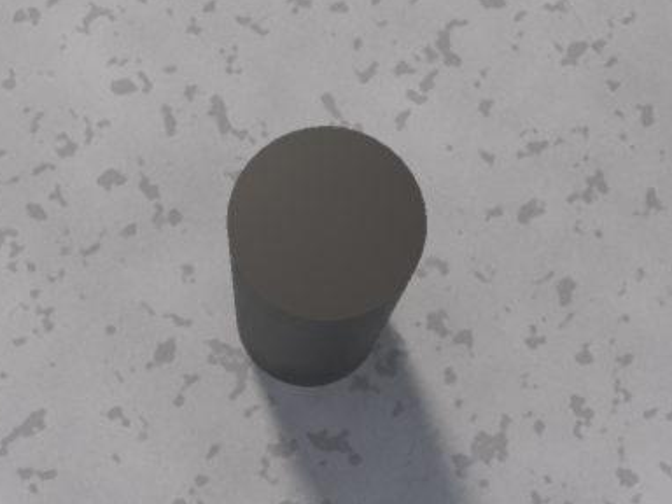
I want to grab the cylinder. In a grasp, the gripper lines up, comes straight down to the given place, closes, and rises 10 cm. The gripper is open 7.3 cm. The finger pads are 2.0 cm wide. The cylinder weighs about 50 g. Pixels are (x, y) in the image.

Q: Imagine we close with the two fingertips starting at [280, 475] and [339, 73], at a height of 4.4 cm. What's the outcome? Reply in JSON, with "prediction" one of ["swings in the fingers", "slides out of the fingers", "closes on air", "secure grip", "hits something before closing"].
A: {"prediction": "secure grip"}
